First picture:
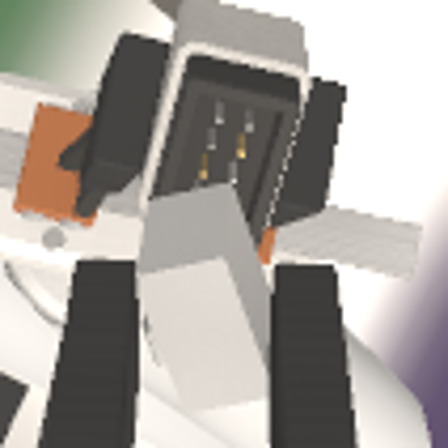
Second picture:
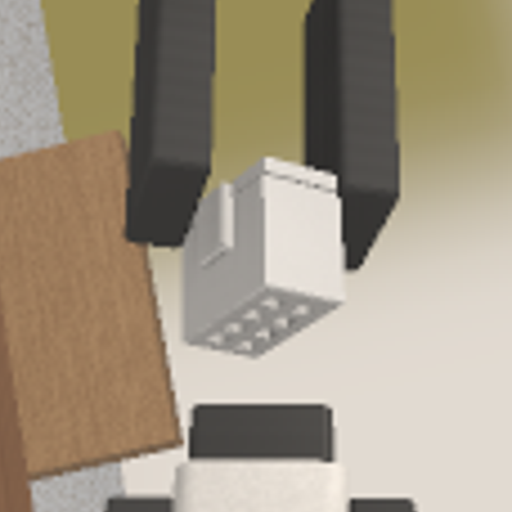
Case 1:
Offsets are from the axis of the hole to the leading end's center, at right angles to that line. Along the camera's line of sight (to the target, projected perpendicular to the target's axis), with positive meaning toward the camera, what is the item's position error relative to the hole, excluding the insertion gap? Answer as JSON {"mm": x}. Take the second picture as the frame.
{"mm": 4}

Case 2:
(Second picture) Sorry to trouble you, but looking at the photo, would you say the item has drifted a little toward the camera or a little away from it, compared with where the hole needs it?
toward

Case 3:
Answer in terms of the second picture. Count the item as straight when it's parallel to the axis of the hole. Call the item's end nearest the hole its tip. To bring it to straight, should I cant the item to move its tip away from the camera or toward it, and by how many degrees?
Tip toward the camera, 6°

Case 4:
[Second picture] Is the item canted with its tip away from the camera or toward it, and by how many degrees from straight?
Tip away from the camera, 6°
